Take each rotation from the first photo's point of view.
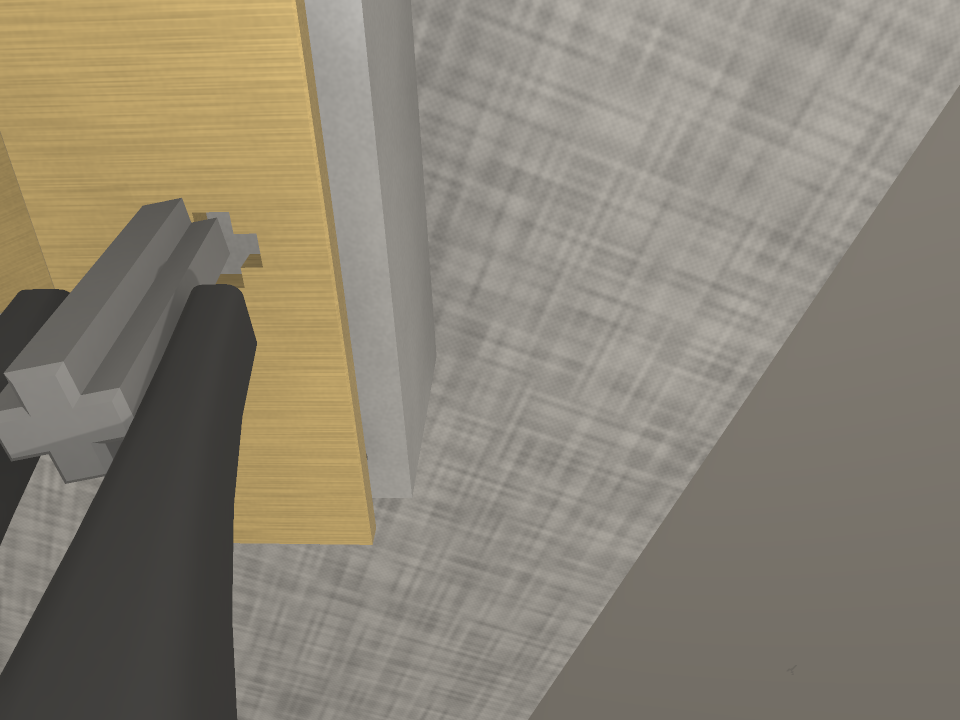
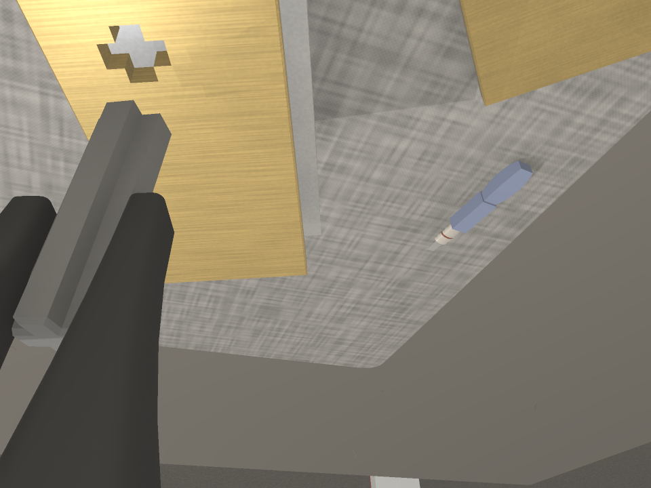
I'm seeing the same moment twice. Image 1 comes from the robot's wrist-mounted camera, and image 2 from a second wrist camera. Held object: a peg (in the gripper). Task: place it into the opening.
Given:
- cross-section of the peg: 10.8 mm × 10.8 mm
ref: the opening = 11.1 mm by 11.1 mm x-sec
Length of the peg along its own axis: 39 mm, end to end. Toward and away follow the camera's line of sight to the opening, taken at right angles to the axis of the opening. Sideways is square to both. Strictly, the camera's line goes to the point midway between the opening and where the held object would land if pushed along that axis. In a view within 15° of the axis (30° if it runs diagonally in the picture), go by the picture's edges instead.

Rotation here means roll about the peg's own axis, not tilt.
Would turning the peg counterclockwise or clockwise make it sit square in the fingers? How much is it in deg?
clockwise, 8.2 degrees
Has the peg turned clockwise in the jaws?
no
